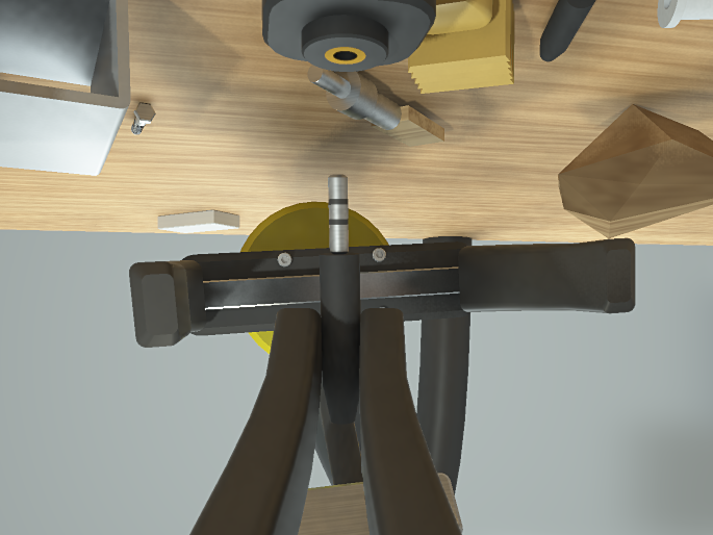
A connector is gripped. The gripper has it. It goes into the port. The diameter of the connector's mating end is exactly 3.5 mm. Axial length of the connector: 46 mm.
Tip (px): [337, 174]
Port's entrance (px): [345, 55]
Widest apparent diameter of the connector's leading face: 14 px
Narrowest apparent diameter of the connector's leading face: 1 px
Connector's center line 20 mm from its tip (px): [340, 286]
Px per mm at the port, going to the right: 5.7
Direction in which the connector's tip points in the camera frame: [-0.01, -0.97, -0.24]
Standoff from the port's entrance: 20 mm
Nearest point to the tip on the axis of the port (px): [346, 172]
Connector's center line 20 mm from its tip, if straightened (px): [338, 287]
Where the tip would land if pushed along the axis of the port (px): [336, 59]
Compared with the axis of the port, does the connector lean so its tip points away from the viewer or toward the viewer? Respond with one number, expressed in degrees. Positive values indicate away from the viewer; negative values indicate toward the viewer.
-10
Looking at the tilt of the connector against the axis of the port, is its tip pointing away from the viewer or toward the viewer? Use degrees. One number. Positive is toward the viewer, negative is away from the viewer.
10
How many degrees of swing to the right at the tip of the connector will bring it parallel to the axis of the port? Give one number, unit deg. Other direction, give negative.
1
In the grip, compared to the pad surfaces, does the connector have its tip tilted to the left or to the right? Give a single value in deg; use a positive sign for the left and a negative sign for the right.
1
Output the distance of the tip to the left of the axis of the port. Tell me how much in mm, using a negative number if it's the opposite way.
2
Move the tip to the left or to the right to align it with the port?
Right
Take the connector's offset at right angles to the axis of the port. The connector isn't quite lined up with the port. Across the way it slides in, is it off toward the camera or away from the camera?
away
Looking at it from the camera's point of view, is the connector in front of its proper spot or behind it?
behind
